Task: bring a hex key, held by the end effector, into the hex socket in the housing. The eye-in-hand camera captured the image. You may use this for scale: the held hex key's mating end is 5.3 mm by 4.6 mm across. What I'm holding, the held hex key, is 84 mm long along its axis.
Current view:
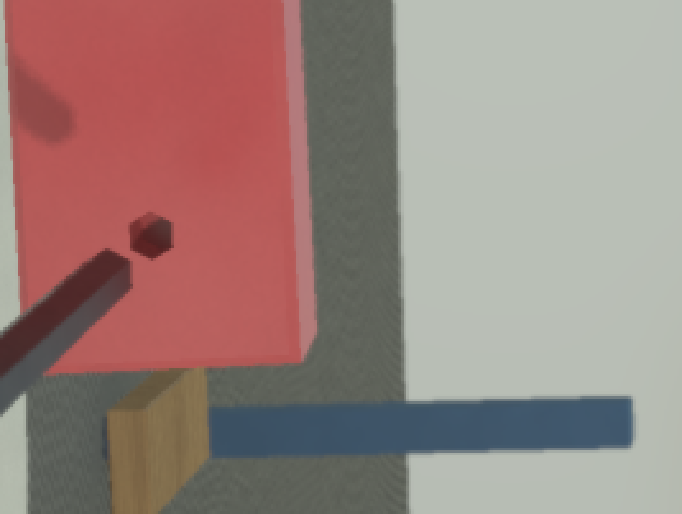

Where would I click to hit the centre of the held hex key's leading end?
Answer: x=108, y=274

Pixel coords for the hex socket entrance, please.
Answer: x=151, y=235

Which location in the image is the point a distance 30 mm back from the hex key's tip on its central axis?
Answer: x=26, y=348

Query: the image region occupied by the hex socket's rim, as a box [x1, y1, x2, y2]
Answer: [129, 212, 172, 259]

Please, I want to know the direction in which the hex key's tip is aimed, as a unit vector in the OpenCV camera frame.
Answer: [0.02, -0.02, 1.00]

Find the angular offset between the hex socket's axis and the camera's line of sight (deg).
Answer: 15 degrees

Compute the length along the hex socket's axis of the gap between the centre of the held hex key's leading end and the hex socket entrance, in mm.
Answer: 29 mm

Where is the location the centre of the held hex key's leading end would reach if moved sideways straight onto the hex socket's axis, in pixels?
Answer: x=90, y=290

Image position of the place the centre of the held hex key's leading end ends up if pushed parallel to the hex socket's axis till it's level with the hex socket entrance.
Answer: x=167, y=221

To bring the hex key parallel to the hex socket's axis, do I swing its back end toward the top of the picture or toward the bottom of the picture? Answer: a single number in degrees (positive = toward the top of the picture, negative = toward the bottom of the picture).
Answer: 0

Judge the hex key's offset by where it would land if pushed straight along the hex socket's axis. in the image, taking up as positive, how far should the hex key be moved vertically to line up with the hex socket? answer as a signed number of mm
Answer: -2 mm

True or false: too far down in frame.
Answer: False
